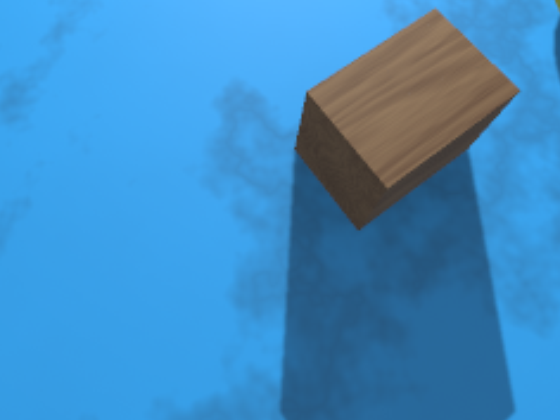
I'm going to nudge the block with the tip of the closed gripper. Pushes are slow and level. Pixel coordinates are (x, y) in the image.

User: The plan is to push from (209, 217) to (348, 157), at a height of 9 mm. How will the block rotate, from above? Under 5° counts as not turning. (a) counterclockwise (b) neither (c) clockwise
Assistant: b
